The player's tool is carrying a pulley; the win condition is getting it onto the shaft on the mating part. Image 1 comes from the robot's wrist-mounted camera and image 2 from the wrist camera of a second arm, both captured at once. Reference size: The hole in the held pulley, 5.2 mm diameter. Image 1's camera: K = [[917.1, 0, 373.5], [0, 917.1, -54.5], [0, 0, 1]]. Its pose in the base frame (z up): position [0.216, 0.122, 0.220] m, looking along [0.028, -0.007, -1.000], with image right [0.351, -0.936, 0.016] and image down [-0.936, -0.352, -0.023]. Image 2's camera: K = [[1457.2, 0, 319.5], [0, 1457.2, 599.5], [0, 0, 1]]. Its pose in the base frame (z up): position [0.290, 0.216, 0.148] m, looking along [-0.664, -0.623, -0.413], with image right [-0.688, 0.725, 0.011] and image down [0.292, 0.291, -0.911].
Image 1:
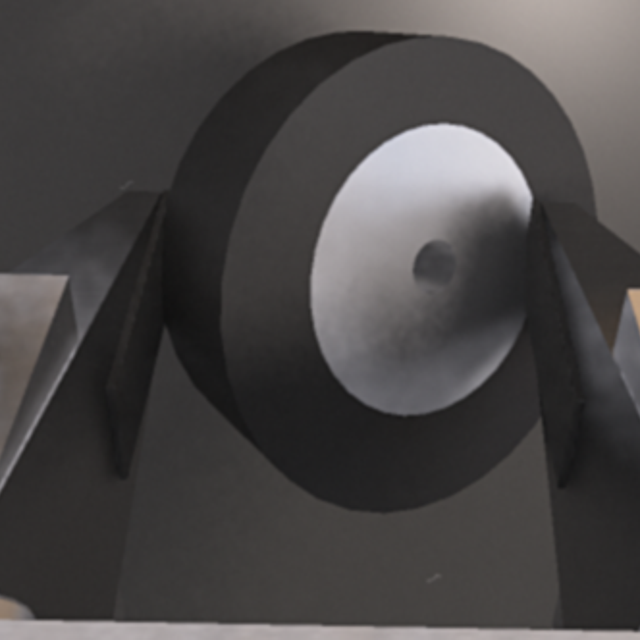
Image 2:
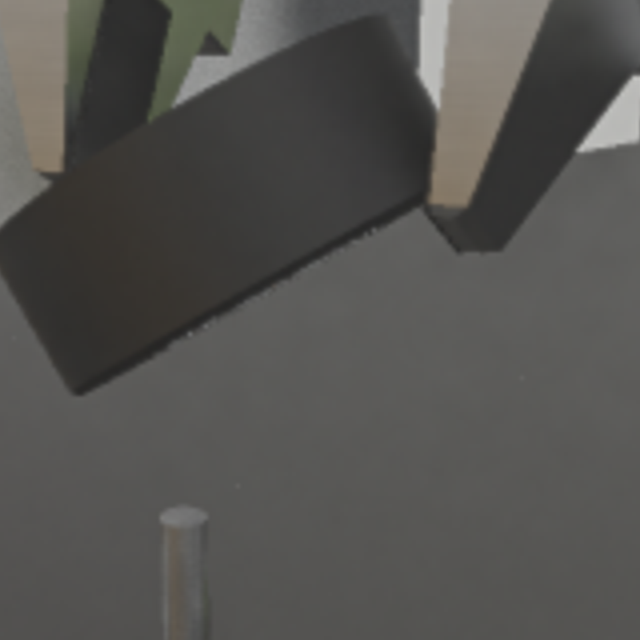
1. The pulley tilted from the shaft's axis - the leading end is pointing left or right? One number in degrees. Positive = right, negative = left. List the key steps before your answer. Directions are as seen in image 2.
Leading end at (270, 289)
10 mm back along its center line: (220, 198)
If it were straight, that would be at (270, 186)
The difference has a component of 49.3 px left
At about 10.28 px/mm, that's 49.3 / 10.28 = 4.8 mm
Its rear end leans asin(4.8 / 10) = 29° that way, so its leading end points right
Final answer: +29
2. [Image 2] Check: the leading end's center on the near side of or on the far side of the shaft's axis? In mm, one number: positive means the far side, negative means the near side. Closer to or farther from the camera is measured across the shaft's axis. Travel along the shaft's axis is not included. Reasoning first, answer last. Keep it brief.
Leading end at (270, 289), shaft at (183, 513)
Gap along the axis ≈ 22.0 mm
Pushed straight on, it lands at (271, 497)
Its miss has a component of 15.5 px to the far side
Scale that way ≈ 3.4 px/mm
Offset = 15.5 / 3.4 = 4.6 mm
Final answer: +4.6
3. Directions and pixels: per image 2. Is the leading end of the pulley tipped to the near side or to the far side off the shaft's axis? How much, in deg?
14 degrees to the near side
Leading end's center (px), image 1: (347, 229)
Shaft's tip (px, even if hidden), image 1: (395, 123)
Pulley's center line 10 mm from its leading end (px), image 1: (397, 251)
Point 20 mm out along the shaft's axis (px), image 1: (401, 153)
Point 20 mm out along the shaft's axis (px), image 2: (177, 320)
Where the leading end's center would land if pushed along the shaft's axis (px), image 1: (349, 183)
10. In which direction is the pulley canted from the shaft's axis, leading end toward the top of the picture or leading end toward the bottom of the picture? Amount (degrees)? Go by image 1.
1 degree down
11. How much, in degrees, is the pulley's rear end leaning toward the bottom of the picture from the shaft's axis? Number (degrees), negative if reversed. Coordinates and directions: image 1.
-1
